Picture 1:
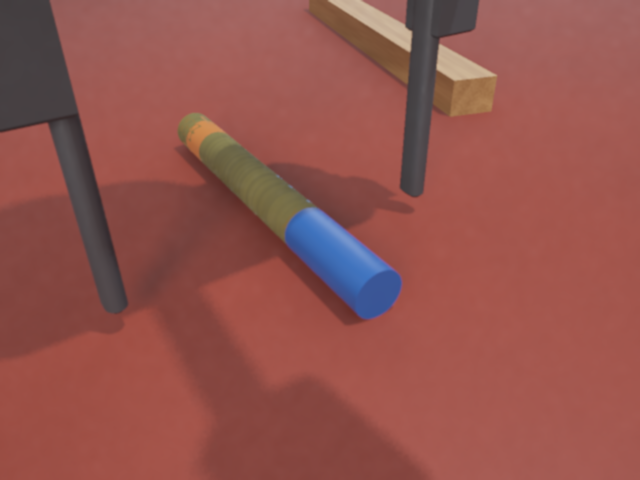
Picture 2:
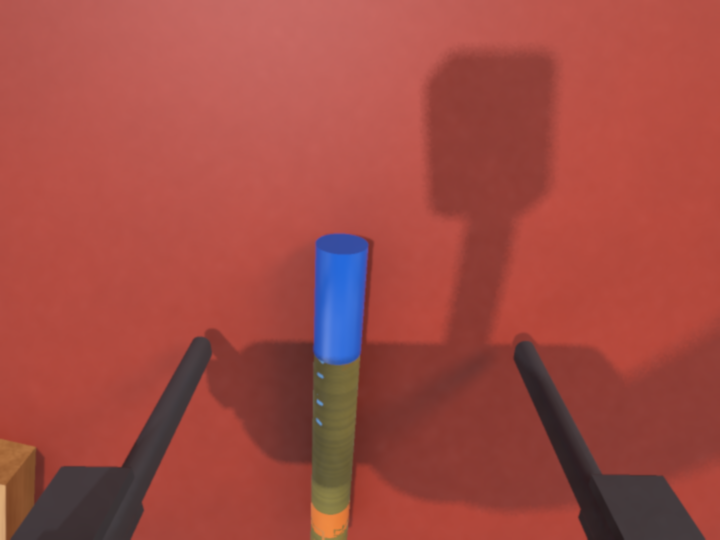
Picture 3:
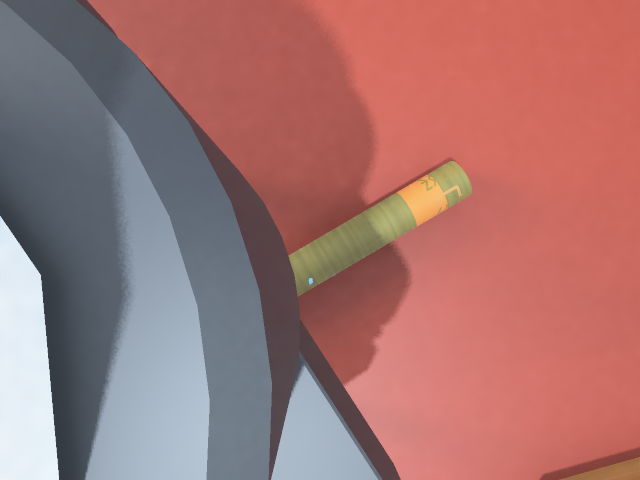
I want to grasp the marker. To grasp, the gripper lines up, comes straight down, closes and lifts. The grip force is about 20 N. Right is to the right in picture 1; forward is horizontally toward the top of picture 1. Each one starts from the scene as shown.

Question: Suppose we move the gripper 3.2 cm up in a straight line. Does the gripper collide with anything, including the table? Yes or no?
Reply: No

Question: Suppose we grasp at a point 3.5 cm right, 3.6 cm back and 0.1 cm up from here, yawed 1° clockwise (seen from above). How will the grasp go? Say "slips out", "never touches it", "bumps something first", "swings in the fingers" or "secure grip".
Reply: never touches it

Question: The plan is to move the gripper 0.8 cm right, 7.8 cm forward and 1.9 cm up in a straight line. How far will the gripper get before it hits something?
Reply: All the way

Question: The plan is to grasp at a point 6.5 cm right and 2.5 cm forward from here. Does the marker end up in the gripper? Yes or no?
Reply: No

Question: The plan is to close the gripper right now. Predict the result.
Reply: It's held firmly, and lifts cleanly.

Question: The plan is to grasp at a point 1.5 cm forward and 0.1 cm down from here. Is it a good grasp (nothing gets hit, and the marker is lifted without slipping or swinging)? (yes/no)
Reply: yes

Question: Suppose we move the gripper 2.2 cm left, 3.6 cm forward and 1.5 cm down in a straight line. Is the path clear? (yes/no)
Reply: no
